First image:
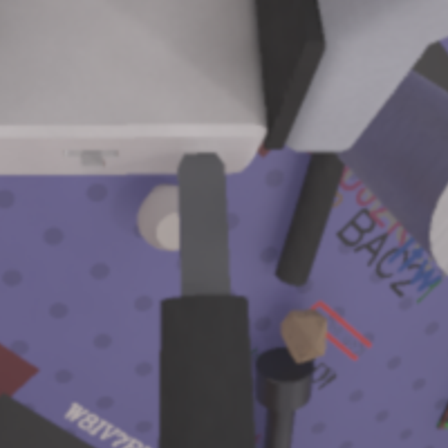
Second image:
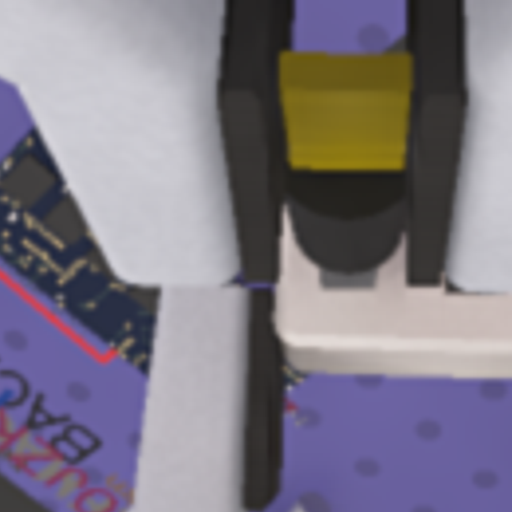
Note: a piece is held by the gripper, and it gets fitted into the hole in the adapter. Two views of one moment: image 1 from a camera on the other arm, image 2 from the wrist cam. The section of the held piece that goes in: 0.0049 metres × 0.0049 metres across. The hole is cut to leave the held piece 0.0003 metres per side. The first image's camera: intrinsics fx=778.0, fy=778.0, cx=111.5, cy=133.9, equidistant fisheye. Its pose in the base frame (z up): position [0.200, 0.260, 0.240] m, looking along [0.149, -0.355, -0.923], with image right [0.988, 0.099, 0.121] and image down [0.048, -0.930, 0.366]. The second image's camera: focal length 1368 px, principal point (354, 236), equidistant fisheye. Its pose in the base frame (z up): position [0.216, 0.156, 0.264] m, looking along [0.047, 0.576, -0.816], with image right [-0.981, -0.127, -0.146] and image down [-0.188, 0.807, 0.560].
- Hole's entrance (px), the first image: (91, 158)
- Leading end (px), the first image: (198, 157)
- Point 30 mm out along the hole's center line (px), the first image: (91, 443)
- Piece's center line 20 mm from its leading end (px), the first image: (205, 345)
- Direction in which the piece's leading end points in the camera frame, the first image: [0.00, -0.94, 0.34]
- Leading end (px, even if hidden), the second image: (349, 266)
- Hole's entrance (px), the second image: (476, 263)
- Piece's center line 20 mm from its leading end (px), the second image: (348, 207)
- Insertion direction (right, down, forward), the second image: [0.00, 0.24, 0.97]
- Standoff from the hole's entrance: 0.2 mm
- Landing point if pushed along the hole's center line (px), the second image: (349, 266)
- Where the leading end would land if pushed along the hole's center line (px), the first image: (198, 156)
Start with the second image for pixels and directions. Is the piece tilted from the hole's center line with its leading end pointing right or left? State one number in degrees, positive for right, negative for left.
0
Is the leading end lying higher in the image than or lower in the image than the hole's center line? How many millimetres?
0.3 mm lower
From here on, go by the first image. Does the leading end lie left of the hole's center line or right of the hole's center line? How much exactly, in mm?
11.5 mm right
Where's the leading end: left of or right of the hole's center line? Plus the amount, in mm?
11.5 mm right
